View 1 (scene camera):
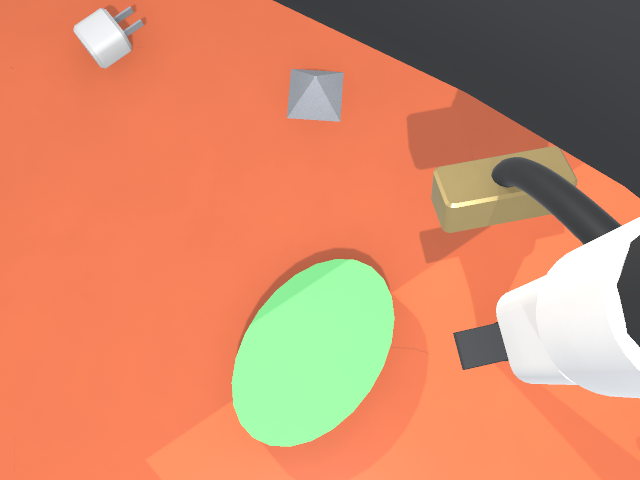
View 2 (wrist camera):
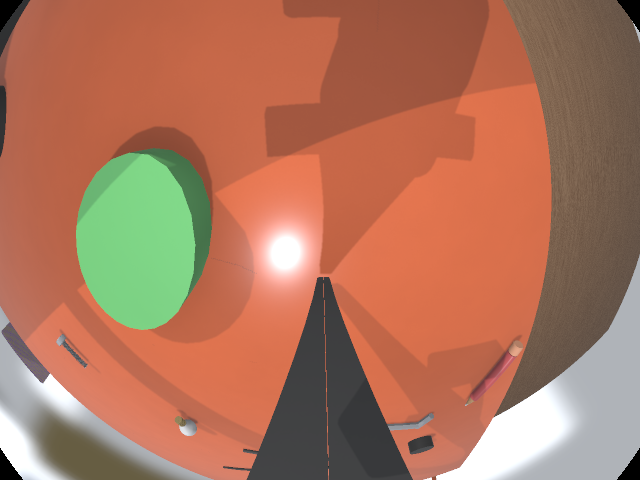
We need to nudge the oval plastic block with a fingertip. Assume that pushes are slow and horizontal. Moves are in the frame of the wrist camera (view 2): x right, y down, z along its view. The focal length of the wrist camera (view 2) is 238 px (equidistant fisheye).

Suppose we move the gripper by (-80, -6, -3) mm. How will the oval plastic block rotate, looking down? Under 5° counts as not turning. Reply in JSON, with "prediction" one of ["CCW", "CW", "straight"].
{"prediction": "straight"}

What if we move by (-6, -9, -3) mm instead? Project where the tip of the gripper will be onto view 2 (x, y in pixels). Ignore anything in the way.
(311, 263)
